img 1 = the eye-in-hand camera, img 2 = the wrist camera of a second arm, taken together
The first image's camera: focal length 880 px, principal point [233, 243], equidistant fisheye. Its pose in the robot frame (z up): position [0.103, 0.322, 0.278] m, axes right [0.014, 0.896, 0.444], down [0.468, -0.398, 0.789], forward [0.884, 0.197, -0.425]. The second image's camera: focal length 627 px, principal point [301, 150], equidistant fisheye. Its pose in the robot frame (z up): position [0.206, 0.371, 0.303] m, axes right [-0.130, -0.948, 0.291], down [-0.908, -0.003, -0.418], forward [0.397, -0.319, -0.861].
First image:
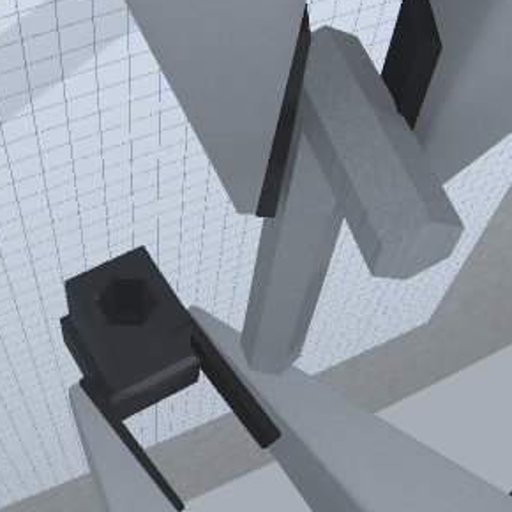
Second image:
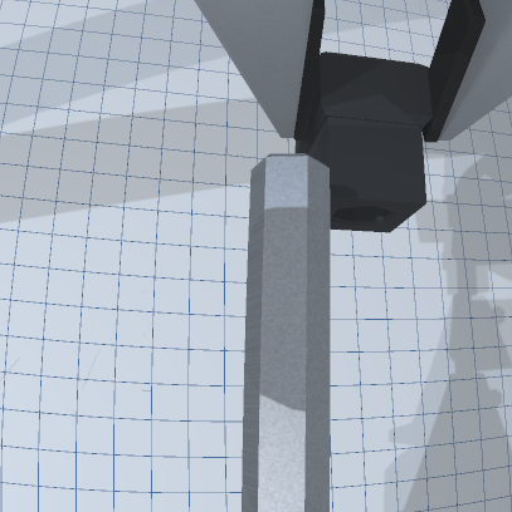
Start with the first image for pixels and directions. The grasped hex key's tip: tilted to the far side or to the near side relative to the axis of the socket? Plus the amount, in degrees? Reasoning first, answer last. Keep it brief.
Tip at [269, 351]
50 mm back along its center line: [320, 150]
If it were straight, that would be at [320, 150]
The difference has a component of 0.0 px to the near side
At about 6.71 px/mm, that's 0.0 / 6.71 = 0.0 mm
Its back end leans asin(0.0 / 50) = 0° that way
Answer: 0 deg

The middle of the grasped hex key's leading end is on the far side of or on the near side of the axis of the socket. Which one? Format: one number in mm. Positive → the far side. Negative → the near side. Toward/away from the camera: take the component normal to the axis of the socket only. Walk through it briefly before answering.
The first image: tip at [269, 351], socket at [127, 300]
The second image: tip at [290, 164], socket at [362, 216]
Let g be the gap along the axis, d the offset away from the first image's camera, and s the offset to the right in the first image
s ≈ 23.8 mm
In the first image it looks -9.3 mm out along the axis: 0.5 g + 0.85 d - 0.14 s = -9.3
In the second image it looks -6.6 mm out along the axis: 0.96 g + 0.18 d - 0.23 s = -6.6
Solving: g = 0.2 mm, d = -7.1 mm
Answer: -7.1

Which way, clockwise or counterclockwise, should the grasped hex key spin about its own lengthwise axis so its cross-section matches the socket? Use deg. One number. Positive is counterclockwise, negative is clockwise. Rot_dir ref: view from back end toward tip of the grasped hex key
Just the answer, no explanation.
+14

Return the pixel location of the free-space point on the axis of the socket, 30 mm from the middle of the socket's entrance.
[122, 189]

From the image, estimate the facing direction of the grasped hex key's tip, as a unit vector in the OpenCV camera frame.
[-0.08, 0.56, 0.83]

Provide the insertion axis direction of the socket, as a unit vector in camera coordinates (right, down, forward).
[-0.08, 0.56, 0.83]

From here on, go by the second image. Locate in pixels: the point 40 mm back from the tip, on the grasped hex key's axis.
[285, 499]

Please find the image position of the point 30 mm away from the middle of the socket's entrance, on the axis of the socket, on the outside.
[364, 409]

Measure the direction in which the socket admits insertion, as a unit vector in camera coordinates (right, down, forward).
[0.01, -0.92, 0.39]

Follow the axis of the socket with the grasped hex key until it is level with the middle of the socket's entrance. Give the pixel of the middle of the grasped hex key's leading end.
[290, 163]

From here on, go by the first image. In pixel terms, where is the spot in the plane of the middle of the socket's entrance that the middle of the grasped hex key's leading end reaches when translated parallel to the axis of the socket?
[269, 352]

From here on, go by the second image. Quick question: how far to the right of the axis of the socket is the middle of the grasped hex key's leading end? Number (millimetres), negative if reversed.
-10.0
